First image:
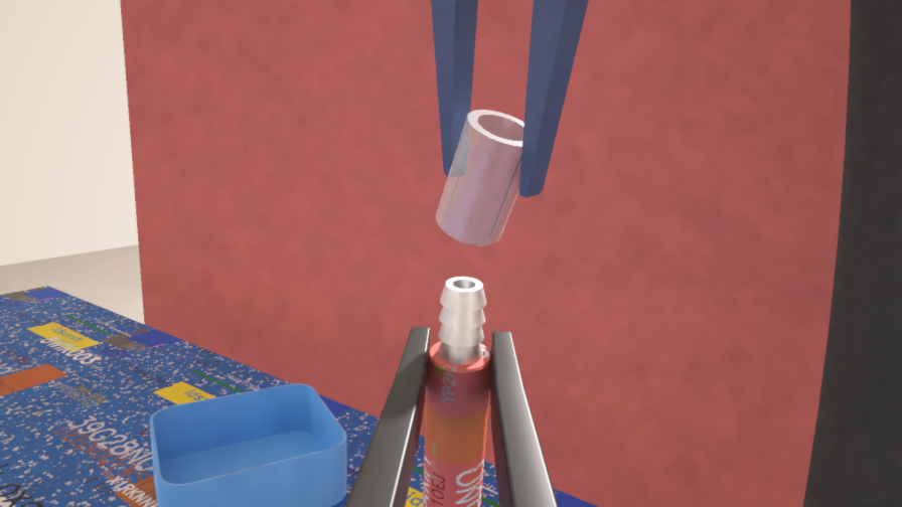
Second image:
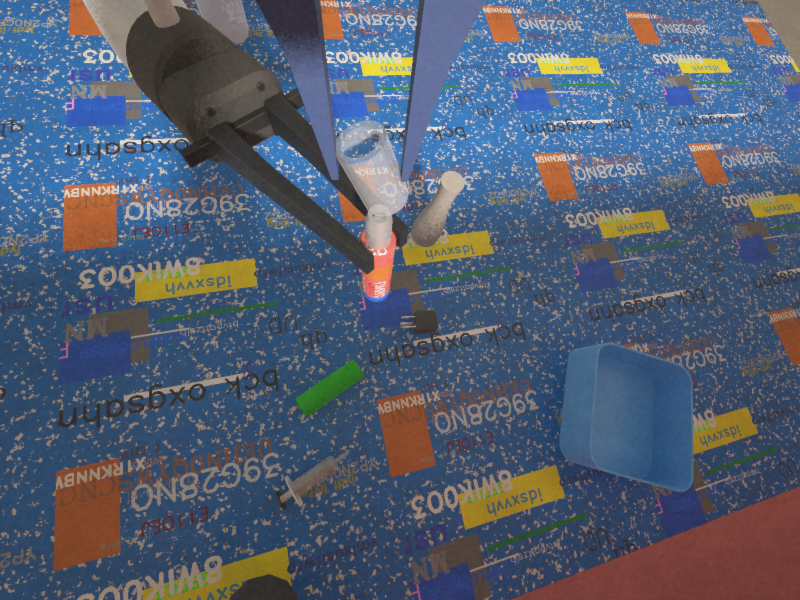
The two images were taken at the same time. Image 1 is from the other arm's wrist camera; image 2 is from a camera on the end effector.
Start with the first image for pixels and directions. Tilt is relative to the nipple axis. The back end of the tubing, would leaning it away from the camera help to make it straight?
Yes

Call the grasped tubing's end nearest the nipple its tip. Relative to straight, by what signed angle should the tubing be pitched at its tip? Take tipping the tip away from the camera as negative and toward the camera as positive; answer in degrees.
+14°

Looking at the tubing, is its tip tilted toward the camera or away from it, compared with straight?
away

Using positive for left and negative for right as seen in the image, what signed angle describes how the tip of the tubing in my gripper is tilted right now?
14°

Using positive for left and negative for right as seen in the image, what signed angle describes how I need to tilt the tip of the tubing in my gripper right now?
-14°

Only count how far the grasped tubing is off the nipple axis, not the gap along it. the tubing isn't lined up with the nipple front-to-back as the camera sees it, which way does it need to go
forward, toward the camera
